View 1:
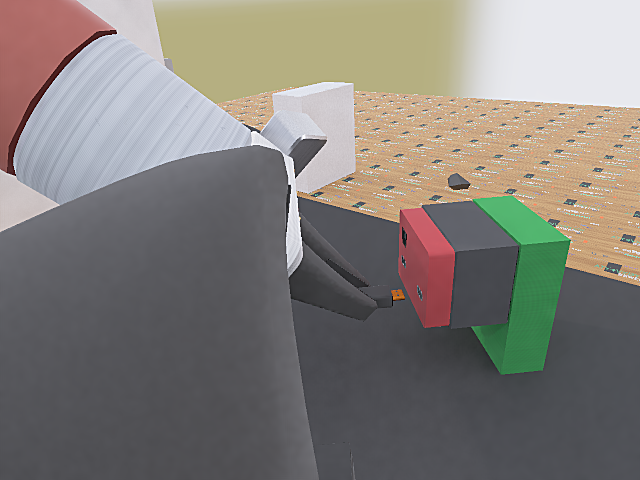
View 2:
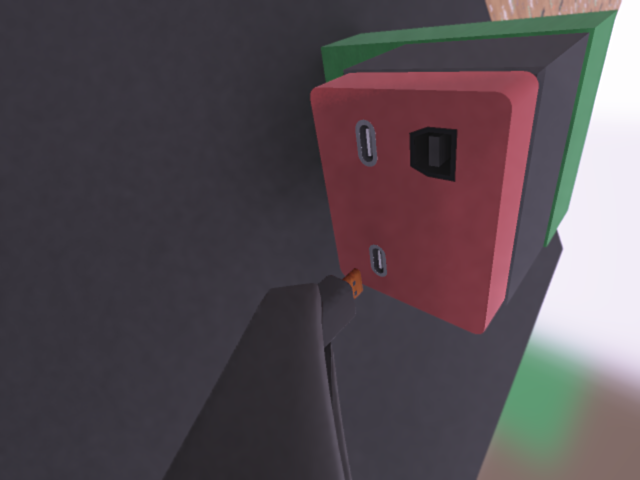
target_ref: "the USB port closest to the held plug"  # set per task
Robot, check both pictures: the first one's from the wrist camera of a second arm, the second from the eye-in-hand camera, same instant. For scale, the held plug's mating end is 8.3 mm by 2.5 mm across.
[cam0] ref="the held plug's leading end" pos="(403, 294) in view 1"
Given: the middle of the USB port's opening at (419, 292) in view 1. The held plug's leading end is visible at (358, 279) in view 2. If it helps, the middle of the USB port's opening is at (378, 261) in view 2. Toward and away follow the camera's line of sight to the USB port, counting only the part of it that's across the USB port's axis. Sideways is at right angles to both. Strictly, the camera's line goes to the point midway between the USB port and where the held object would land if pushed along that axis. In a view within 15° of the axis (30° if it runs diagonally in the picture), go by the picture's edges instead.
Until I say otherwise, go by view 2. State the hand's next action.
It's lined up and straight, so guide it straight in.
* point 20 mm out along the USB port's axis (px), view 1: (383, 296)
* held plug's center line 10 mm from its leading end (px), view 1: (385, 296)
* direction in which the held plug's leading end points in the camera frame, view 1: [0.99, -0.09, 0.04]
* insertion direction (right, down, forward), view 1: [0.99, -0.09, 0.04]
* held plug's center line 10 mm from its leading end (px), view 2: (335, 301)
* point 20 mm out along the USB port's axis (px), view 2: (333, 303)
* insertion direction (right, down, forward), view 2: [0.66, -0.51, 0.55]
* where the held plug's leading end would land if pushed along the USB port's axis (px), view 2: (378, 261)
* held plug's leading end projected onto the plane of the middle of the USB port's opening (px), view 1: (419, 292)
